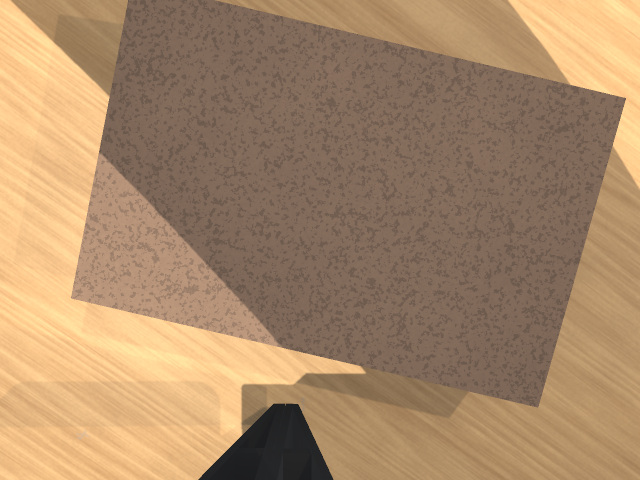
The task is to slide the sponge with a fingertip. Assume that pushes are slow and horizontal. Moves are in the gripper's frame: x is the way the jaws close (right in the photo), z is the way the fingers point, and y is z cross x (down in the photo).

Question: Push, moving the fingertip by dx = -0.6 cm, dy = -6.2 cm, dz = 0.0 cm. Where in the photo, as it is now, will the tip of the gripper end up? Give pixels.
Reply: (259, 171)

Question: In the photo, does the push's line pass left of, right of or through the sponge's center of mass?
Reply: Left of it

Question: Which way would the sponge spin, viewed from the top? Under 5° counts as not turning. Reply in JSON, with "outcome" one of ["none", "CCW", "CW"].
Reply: {"outcome": "CW"}
